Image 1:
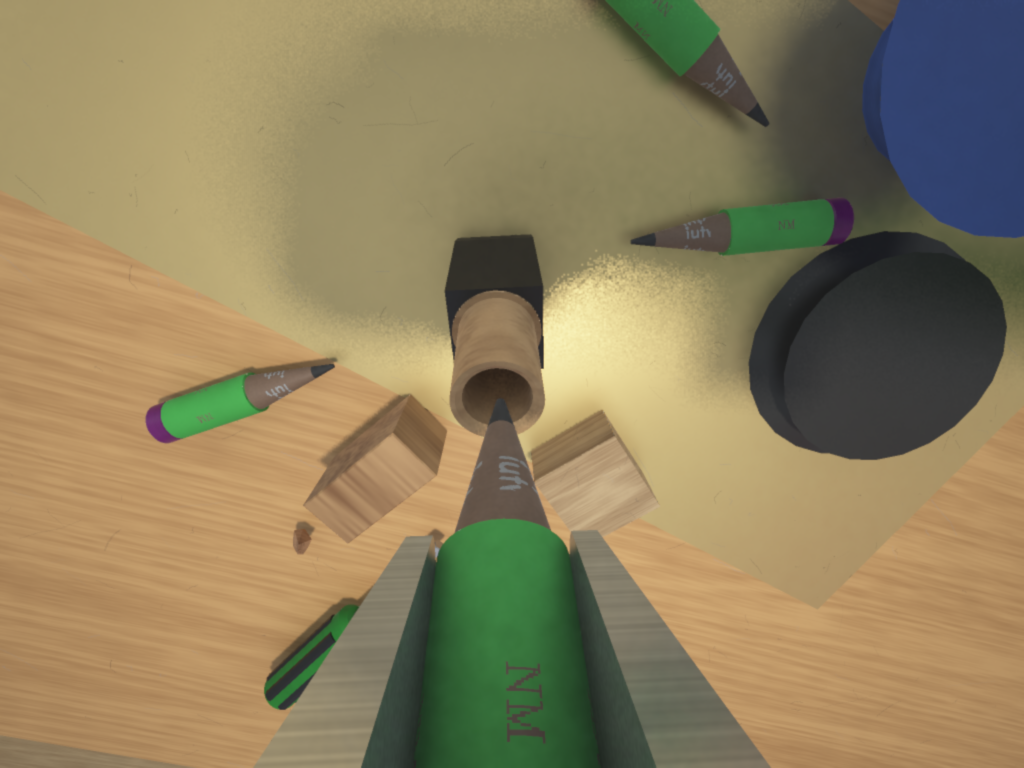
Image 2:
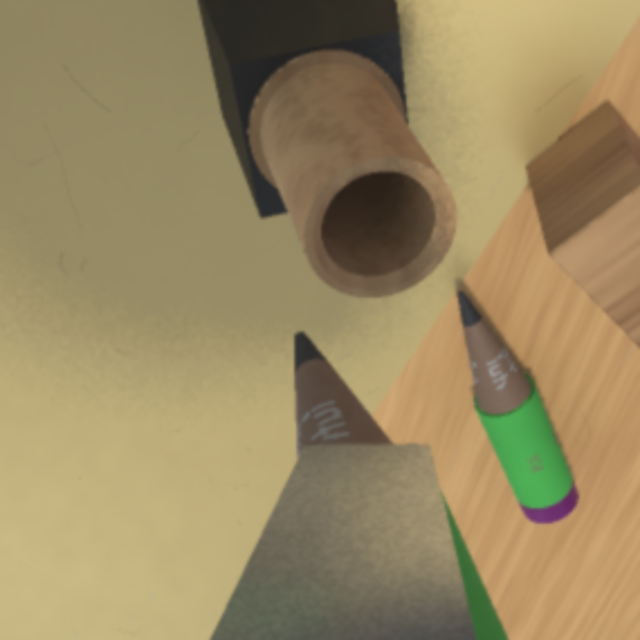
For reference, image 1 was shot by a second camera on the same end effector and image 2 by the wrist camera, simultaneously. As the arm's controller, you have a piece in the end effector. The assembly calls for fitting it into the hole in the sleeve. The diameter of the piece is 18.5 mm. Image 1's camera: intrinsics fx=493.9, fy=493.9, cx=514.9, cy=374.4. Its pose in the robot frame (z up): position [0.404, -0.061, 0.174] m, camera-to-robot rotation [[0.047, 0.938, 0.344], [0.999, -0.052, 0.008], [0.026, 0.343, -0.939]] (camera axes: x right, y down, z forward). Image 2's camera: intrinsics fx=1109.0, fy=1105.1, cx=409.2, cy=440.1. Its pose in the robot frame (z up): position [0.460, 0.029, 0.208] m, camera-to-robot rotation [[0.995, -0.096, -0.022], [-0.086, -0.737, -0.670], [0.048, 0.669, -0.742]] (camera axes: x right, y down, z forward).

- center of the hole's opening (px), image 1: (497, 401)
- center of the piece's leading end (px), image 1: (500, 402)
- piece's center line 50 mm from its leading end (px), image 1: (505, 655)
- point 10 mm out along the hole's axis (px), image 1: (497, 425)
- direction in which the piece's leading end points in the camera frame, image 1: [-0.04, -0.55, 0.83]
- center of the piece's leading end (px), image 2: (300, 337)
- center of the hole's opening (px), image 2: (381, 230)
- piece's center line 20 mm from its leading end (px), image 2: (332, 424)
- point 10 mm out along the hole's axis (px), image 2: (398, 262)
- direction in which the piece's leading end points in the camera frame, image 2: [-0.28, -0.63, 0.73]
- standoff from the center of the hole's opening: 2.5 cm
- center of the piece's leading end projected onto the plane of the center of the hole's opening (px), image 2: (267, 247)
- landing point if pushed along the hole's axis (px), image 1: (499, 340)
